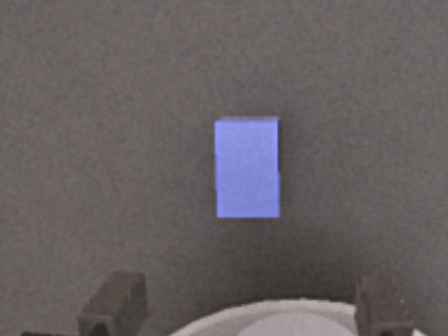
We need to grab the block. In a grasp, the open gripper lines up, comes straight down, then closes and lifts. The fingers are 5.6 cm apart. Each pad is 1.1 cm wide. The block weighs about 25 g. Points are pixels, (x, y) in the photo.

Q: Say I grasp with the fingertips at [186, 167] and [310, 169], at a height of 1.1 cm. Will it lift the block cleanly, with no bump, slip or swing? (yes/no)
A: yes
